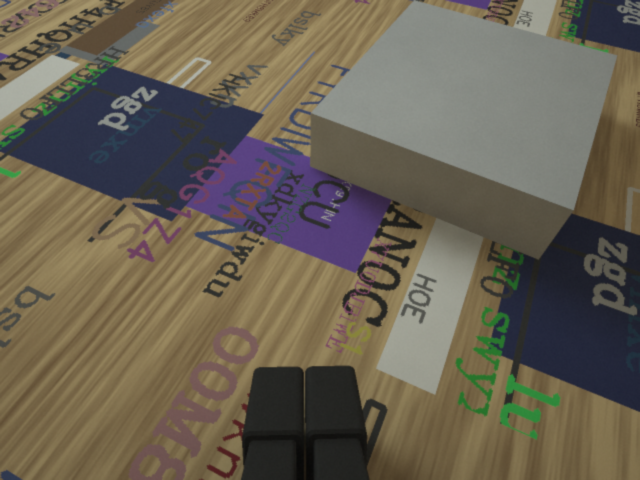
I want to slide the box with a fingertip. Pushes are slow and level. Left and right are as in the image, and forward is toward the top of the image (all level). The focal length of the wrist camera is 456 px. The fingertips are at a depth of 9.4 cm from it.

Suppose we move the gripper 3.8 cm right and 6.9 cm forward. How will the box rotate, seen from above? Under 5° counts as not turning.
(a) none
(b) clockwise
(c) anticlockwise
a

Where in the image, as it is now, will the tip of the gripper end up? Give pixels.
(435, 166)

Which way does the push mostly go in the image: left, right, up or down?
up

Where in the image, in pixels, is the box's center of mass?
(466, 109)

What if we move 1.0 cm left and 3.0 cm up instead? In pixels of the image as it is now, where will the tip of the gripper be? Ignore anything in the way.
(236, 330)

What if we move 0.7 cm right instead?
(336, 395)

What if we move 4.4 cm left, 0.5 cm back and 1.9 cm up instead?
(35, 382)

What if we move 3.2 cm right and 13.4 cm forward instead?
(395, 47)

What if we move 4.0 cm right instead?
(494, 397)

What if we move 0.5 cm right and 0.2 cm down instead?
(329, 399)

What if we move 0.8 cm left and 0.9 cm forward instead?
(270, 355)

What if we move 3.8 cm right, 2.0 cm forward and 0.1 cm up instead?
(468, 308)
